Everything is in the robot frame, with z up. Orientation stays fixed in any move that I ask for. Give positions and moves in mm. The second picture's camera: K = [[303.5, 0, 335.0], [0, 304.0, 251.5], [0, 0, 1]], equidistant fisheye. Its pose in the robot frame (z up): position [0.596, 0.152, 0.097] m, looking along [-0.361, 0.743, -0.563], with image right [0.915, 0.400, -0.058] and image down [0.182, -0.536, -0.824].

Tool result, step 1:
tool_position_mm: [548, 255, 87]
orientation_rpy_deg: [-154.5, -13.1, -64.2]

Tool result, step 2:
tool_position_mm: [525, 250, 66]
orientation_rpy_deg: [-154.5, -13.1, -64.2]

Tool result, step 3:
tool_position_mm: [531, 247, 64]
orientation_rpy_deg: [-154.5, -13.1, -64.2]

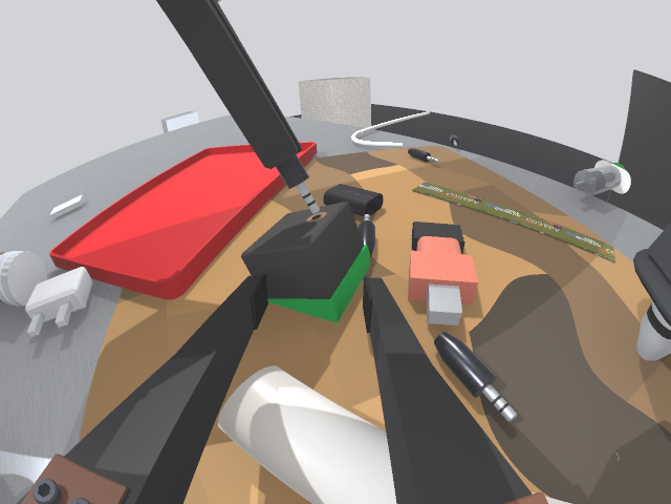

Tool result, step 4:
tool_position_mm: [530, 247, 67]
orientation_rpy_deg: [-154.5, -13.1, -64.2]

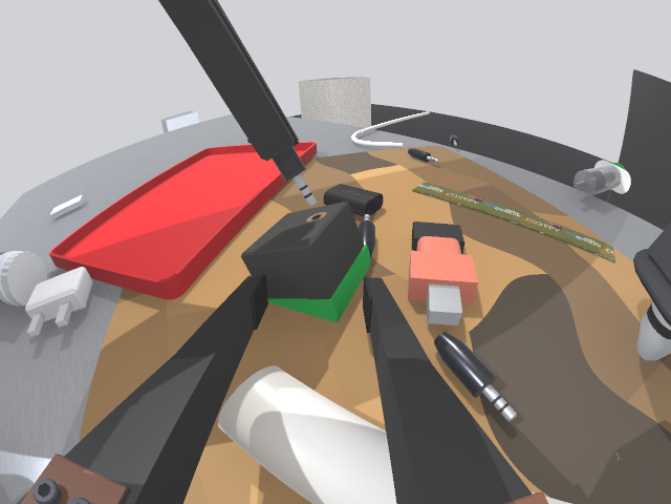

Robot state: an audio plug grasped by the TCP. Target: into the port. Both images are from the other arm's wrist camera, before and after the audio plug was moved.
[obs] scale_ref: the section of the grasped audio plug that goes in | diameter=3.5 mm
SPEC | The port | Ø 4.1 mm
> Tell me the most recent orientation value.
[-154.5, -13.1, -64.2]

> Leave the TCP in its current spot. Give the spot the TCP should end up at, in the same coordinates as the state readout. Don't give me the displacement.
[530, 247, 67]

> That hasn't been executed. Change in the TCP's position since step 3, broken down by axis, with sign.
[-1, 0, 3]
